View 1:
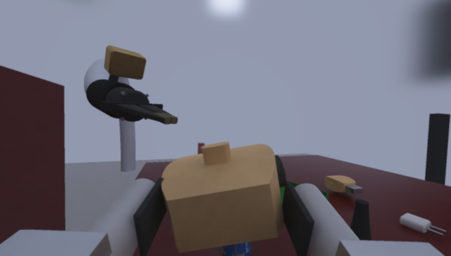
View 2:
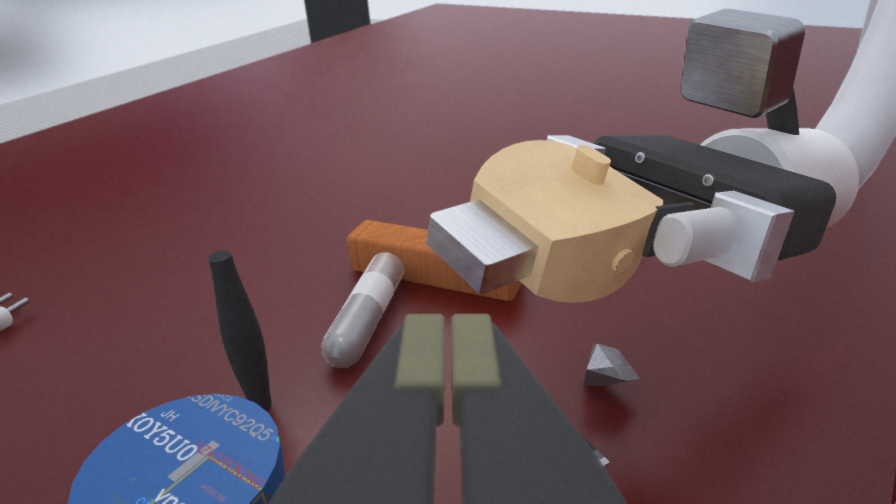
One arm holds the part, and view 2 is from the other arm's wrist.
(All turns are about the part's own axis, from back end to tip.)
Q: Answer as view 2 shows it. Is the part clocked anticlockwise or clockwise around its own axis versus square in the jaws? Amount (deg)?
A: Clockwise, 12 deg
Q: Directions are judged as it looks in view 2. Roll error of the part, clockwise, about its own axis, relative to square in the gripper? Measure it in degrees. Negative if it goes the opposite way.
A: 12
